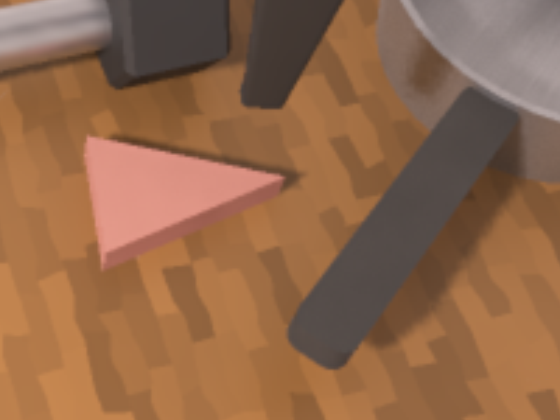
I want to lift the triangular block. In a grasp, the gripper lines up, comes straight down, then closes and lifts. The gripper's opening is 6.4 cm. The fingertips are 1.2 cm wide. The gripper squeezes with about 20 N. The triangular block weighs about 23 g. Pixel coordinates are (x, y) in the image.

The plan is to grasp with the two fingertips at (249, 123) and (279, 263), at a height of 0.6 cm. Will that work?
Yes
